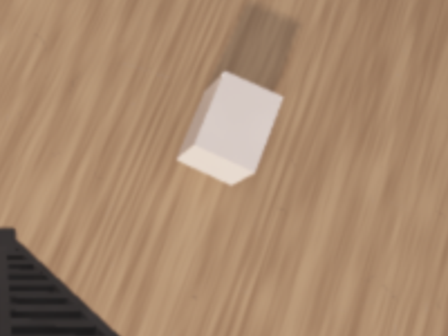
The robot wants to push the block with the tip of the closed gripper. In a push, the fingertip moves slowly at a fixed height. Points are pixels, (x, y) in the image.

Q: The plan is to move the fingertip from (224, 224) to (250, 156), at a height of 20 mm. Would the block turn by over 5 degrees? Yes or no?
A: Yes
